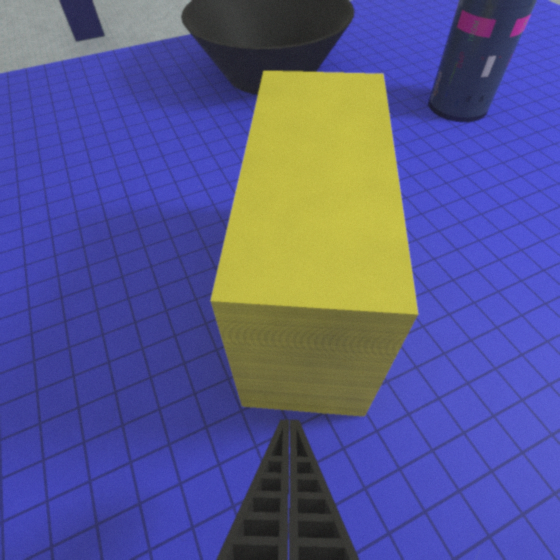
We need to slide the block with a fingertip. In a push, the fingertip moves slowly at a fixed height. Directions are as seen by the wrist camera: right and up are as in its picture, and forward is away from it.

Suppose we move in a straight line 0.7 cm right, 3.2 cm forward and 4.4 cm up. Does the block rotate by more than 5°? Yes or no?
No

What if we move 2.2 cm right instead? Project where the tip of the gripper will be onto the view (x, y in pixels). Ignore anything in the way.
[351, 438]

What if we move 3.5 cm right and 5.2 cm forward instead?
[359, 394]

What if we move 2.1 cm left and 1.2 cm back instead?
[223, 454]

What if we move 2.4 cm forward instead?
[288, 414]
